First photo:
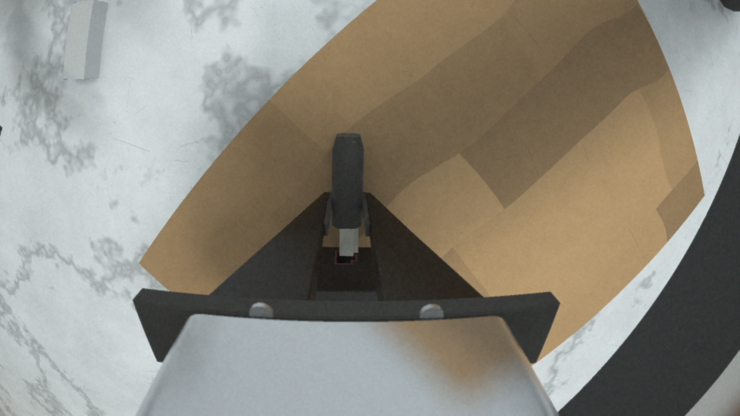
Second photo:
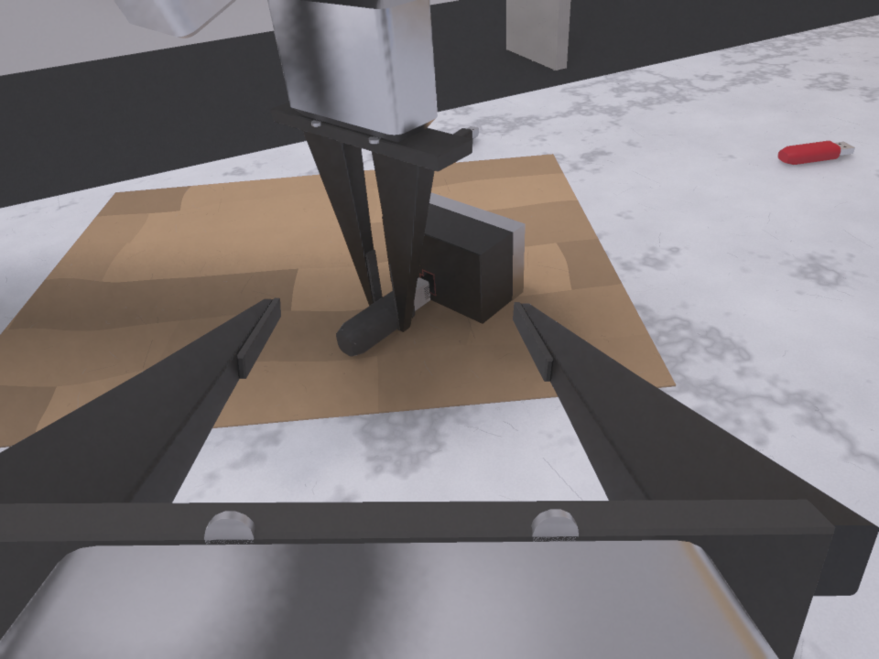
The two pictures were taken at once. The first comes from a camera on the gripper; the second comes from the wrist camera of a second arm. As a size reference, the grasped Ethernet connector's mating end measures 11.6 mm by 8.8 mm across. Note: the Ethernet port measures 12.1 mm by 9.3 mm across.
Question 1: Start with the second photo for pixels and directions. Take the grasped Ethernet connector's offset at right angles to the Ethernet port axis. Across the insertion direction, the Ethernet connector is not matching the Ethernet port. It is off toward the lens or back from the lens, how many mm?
Back from the lens, 3.1 mm.
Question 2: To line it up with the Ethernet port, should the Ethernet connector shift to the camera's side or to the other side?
the camera's side
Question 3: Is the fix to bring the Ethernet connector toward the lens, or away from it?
Toward the lens, 3.1 mm.
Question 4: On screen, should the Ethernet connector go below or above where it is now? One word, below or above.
above
